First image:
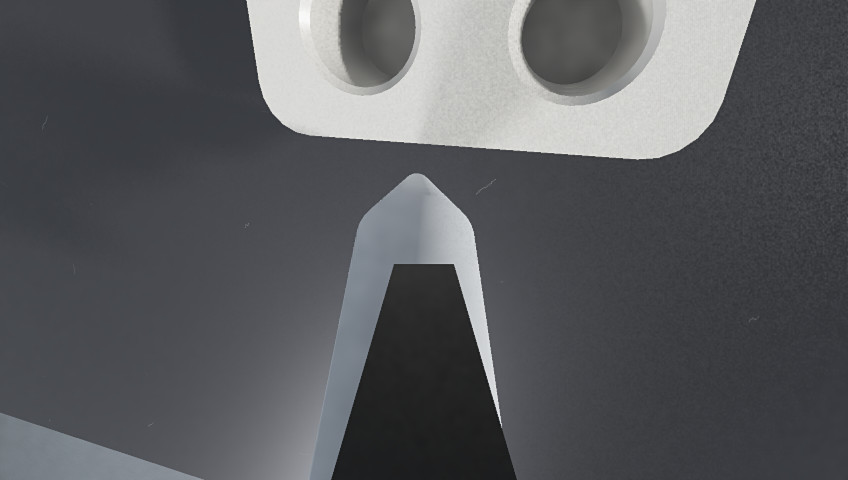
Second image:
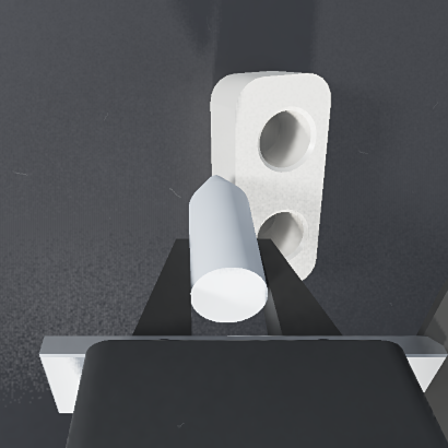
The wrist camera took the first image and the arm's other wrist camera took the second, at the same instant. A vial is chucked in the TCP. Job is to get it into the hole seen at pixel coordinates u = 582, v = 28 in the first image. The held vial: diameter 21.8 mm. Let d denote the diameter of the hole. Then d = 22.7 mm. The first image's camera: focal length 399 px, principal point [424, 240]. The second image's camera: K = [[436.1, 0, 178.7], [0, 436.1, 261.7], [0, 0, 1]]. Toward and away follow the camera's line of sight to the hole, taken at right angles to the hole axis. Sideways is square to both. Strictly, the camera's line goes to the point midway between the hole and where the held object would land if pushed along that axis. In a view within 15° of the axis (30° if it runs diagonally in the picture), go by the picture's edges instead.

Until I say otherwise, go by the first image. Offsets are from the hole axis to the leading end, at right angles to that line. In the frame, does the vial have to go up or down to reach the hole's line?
It has to go up in the frame.
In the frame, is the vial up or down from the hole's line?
It's down from the line in the frame.
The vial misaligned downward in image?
Yes
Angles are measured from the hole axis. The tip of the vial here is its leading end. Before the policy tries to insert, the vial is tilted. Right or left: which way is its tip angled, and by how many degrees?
Left, 14 degrees
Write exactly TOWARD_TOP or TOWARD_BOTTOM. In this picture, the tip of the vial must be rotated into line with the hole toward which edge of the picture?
TOWARD_BOTTOM
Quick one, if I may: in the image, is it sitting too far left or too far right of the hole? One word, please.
left
